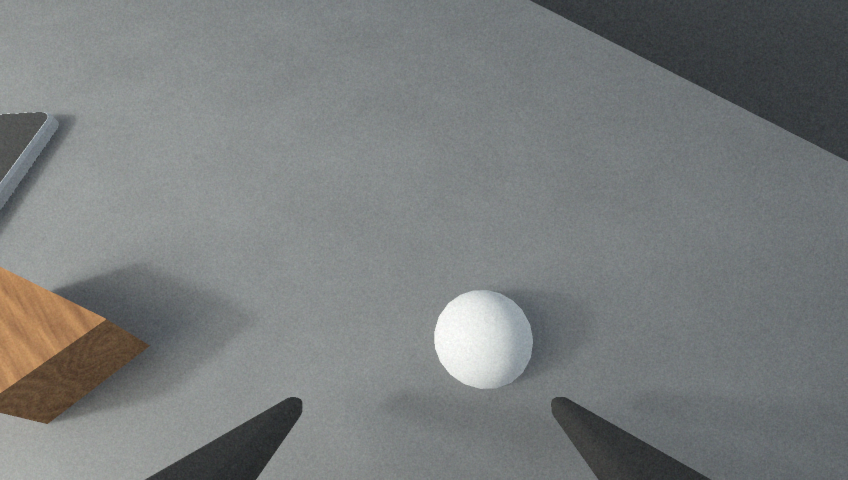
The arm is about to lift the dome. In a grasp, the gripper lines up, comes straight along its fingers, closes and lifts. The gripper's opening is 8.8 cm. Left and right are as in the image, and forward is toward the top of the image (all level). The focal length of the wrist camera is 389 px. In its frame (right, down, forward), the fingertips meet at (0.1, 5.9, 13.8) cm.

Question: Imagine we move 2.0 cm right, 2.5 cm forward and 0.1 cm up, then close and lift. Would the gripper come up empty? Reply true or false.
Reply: true

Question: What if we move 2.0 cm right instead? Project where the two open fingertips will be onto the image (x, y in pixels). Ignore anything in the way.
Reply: (359, 406) and (609, 406)

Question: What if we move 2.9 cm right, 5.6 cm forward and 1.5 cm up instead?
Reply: (388, 252) and (606, 251)

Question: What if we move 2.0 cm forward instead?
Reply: (311, 351) and (541, 351)
